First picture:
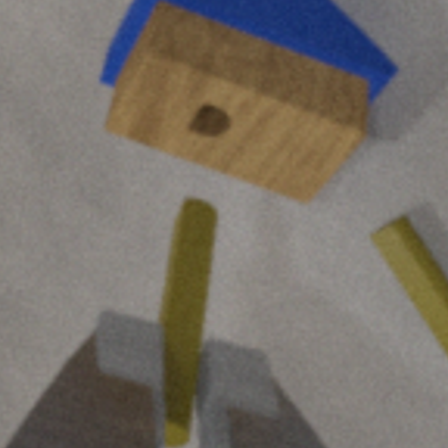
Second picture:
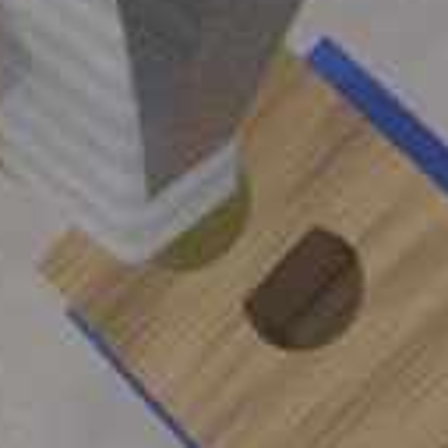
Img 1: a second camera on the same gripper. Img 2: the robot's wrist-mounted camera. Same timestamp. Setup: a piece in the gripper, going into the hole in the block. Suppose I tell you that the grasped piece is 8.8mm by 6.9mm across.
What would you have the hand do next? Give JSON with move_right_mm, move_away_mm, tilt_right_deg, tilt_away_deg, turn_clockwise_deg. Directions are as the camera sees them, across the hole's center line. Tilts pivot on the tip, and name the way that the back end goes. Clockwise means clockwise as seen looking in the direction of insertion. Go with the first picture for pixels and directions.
{"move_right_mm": 0.1, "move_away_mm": 0.0, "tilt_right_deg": 0, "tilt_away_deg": 0, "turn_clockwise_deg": 7}
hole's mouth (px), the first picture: [207, 120]
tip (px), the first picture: [193, 213]
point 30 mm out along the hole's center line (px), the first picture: [188, 249]
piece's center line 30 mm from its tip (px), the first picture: [170, 366]
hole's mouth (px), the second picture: [302, 288]
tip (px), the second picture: [184, 204]
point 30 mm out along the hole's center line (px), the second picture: [137, 168]
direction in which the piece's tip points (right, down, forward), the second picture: [0.45, 0.32, 0.84]
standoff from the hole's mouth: 2.22 cm
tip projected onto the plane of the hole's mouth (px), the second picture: [301, 288]
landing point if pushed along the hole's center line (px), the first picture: [207, 120]

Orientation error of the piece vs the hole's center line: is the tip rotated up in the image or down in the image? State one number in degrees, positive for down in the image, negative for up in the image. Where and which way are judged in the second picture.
0.0
